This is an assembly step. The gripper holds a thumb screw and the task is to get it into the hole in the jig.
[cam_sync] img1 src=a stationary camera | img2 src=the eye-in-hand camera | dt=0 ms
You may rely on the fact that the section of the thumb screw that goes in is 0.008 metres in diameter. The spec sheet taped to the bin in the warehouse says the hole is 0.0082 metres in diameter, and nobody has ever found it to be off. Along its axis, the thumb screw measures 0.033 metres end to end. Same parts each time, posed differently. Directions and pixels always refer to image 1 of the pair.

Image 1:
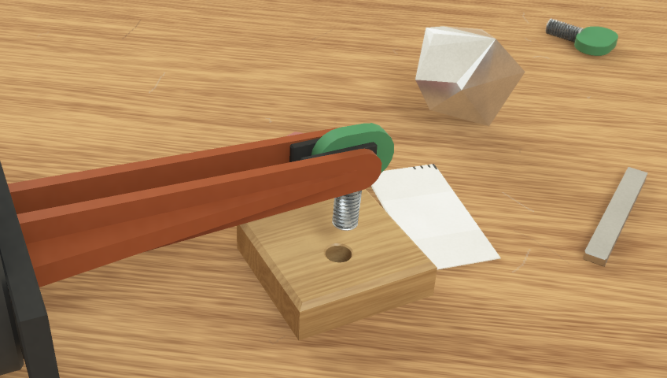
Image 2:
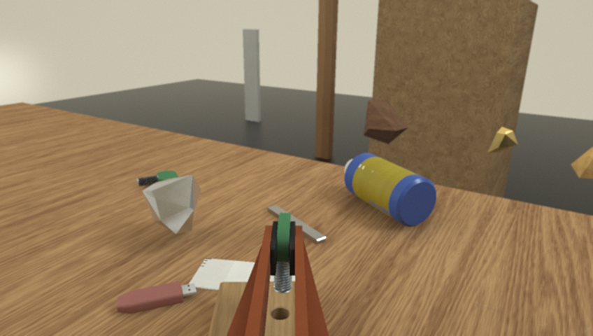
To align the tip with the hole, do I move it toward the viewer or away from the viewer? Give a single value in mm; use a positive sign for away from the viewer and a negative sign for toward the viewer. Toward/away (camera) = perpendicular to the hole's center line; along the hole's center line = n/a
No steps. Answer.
+0.6

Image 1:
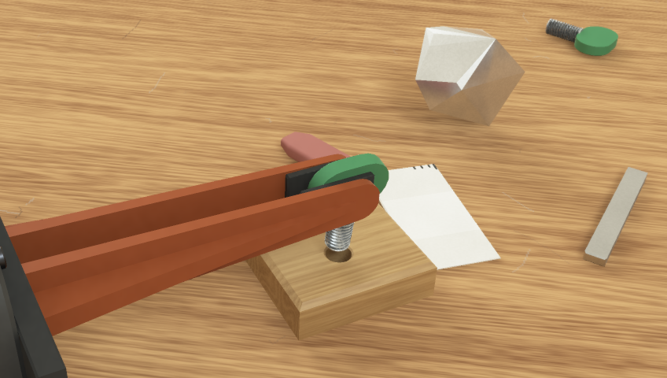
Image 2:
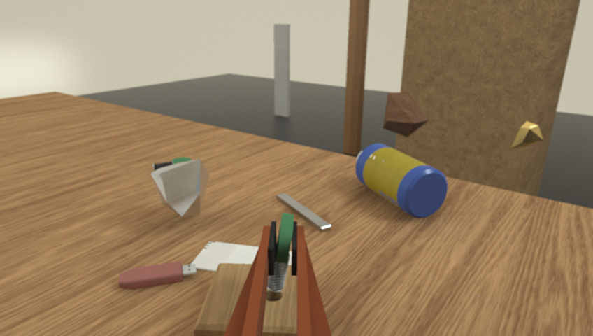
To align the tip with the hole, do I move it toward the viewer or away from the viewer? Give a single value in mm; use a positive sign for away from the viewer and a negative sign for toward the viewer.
+1.4

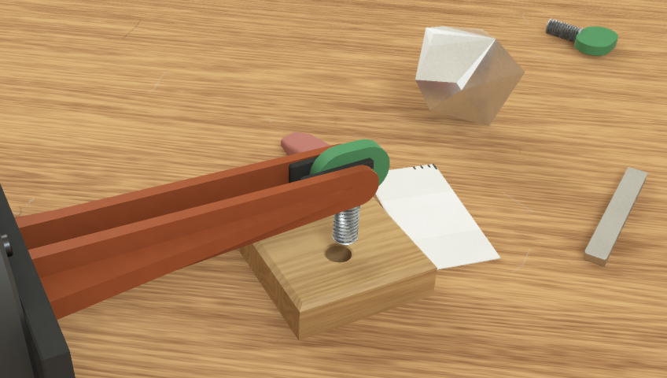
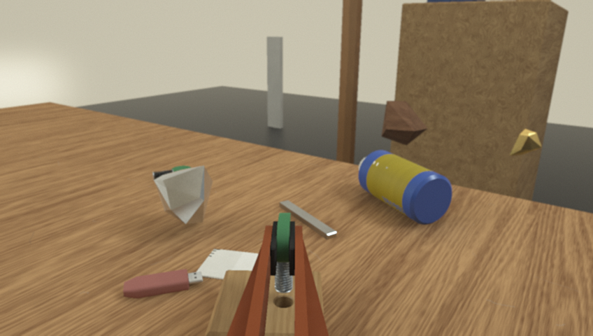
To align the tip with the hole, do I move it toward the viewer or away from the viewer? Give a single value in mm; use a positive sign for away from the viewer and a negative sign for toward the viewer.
-1.1

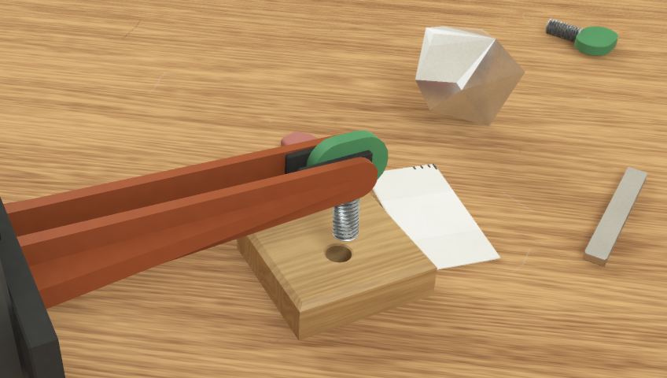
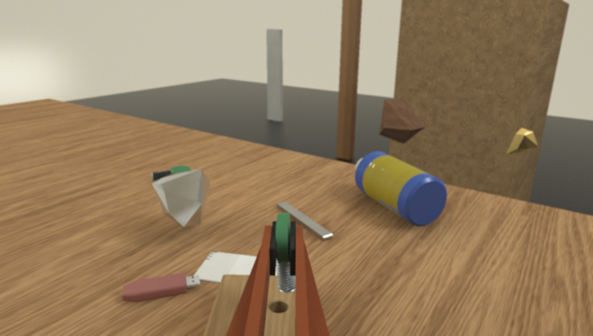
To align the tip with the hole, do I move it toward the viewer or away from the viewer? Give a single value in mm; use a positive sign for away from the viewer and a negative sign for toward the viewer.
+3.4

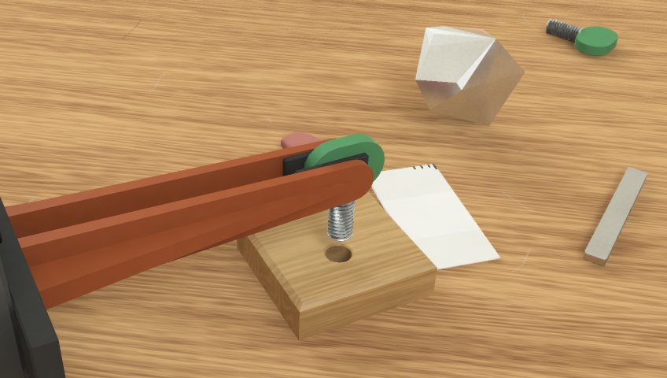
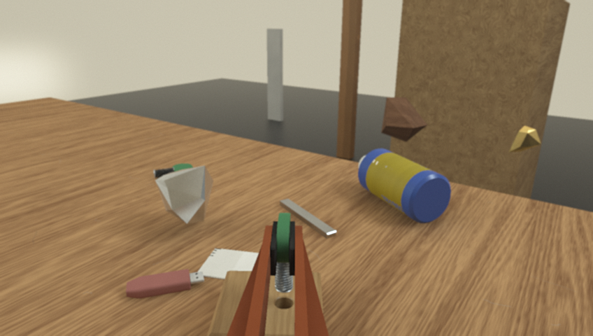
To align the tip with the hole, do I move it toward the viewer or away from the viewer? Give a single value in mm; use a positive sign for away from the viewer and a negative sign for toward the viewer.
0.0

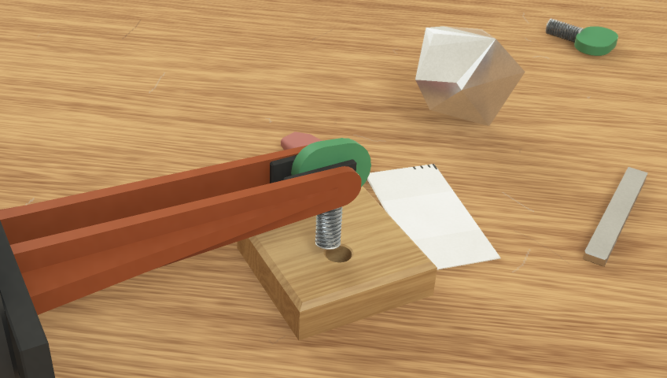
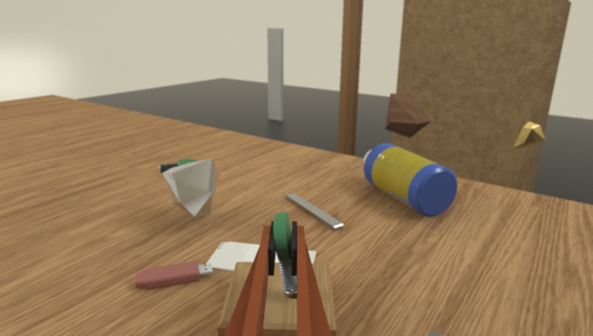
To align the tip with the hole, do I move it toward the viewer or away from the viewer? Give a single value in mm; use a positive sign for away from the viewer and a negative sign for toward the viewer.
+1.4
